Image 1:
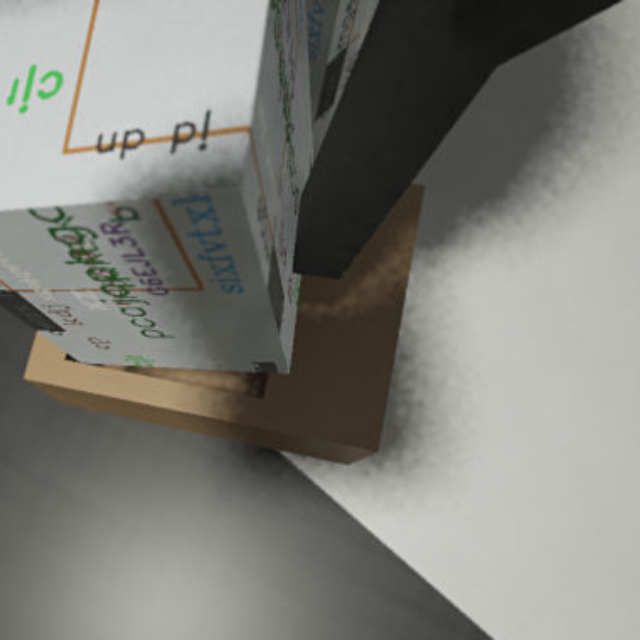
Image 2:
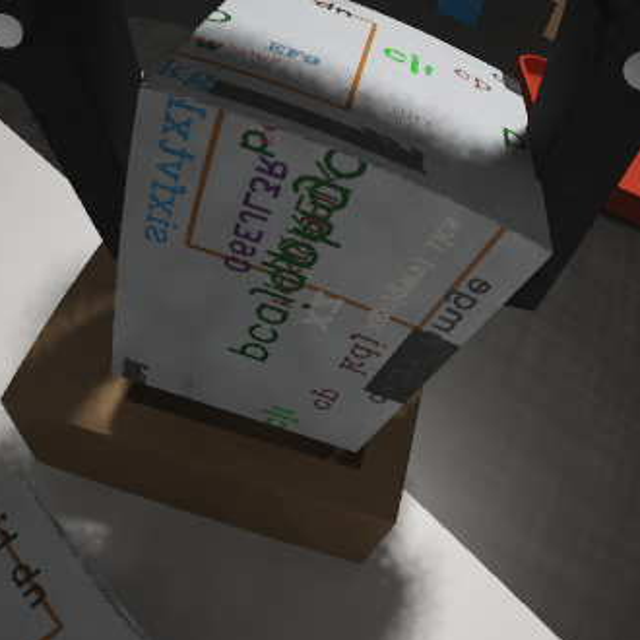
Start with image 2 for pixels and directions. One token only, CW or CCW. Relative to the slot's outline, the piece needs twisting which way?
CW
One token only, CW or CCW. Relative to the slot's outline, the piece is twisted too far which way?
CCW
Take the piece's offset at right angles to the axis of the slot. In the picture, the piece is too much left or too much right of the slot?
Too much left
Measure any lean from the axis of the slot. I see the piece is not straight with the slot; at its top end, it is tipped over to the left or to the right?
It is tipped to the right.
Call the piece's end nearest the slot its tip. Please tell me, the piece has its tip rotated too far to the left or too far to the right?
Too far to the left.
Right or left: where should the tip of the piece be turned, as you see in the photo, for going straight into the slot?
right
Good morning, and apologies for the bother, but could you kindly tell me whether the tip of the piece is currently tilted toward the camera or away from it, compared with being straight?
Away
